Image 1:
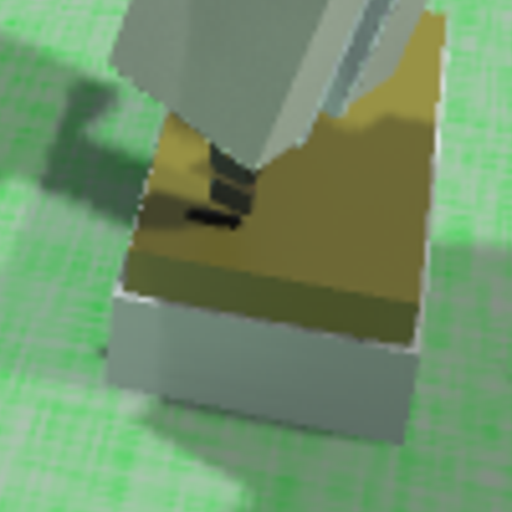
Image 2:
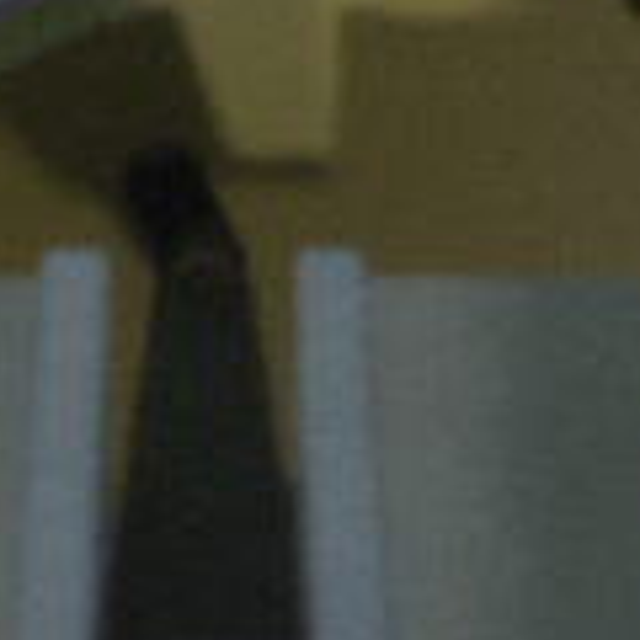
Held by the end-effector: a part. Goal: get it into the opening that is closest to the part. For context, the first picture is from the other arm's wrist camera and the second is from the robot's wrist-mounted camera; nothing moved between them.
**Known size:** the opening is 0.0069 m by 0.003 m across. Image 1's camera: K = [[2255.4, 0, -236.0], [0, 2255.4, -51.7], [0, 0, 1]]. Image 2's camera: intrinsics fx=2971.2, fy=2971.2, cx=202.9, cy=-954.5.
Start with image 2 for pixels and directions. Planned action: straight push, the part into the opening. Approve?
No. Turn the part 27 degrees counterclockwise, as seen from its tail end. Move the part 0.8 mm left and 1.6 mm closer to the camera. Then push it straight in.
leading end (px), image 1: (230, 204)
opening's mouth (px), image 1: (214, 218)
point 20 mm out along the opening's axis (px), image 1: (231, 86)
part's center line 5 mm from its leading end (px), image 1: (234, 171)
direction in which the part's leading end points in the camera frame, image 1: [-0.01, 0.88, 0.48]
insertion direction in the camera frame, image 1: [-0.01, 0.88, 0.48]
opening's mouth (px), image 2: (184, 225)
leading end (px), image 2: (203, 287)
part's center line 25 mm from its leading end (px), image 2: (203, 611)
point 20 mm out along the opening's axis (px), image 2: (180, 454)
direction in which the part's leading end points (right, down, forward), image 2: [0.00, -0.02, 1.00]
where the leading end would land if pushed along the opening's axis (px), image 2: (203, 261)
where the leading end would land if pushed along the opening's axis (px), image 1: (228, 220)
